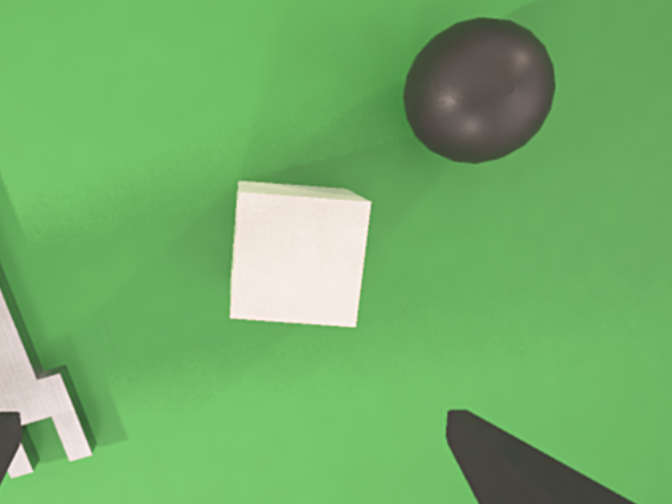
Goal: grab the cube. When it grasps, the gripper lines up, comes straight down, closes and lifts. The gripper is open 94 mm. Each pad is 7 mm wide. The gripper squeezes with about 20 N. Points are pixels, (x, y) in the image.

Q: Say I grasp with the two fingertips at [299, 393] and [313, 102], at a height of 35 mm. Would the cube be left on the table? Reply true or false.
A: false
